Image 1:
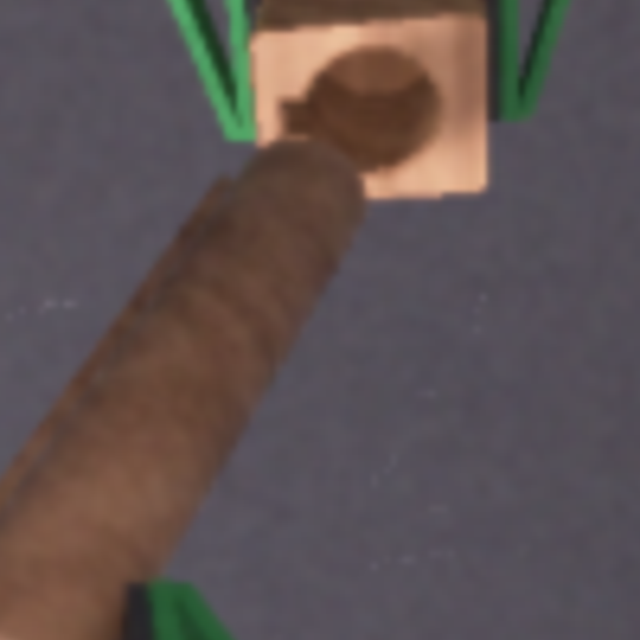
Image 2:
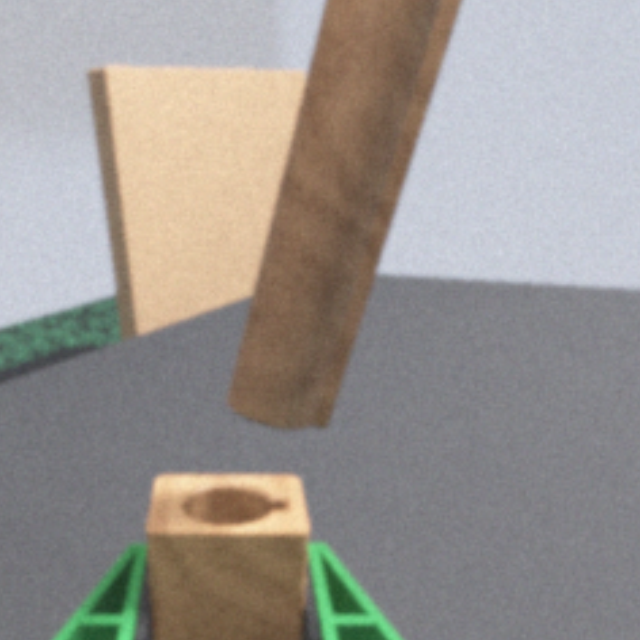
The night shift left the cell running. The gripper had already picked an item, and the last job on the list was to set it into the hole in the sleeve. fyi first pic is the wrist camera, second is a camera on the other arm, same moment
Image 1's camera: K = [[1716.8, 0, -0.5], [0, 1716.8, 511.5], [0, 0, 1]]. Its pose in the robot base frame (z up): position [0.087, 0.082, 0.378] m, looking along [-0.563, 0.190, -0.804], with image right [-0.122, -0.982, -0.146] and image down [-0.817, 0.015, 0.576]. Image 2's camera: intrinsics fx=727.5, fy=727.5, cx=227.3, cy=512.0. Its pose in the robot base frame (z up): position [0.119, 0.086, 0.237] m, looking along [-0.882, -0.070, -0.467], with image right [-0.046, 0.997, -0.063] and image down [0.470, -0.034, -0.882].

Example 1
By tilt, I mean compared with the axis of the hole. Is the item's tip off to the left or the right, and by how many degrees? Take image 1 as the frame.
The right, 13°

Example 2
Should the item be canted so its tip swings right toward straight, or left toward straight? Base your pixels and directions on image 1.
Left

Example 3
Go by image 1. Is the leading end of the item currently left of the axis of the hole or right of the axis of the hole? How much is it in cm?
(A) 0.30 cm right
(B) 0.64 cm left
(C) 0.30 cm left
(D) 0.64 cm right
B

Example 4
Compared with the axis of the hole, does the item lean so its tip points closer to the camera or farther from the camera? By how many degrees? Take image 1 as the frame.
5° closer

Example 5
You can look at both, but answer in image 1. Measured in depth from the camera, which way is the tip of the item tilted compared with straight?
Toward the camera

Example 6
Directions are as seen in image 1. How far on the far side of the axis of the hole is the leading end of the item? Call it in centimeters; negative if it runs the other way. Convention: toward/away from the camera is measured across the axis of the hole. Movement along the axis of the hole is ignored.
0.40

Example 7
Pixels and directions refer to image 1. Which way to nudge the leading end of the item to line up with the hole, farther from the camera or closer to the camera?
closer
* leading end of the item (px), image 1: (304, 195)
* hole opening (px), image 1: (370, 113)
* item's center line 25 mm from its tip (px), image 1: (232, 307)
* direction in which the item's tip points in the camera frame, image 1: [0.42, -0.60, 0.68]
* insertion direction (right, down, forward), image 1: [0.21, -0.58, 0.79]
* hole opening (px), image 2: (227, 502)
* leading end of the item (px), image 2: (268, 413)
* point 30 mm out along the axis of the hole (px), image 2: (227, 333)
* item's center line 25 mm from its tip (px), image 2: (310, 263)
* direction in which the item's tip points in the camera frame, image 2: [-0.23, 0.88, 0.42]
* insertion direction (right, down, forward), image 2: [0.00, 0.88, 0.47]
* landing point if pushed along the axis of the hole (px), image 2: (266, 495)
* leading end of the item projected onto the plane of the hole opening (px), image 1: (312, 139)
